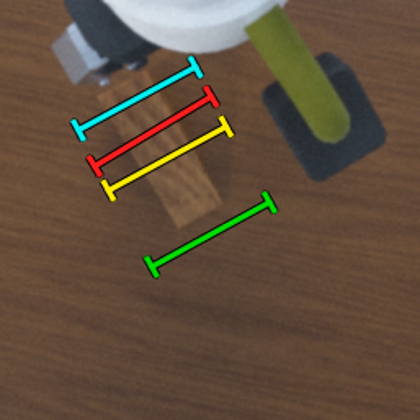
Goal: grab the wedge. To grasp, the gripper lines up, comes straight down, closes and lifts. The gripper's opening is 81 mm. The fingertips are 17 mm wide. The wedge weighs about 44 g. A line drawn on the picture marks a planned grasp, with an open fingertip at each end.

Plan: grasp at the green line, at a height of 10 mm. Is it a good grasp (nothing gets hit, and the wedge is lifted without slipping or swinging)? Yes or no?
No
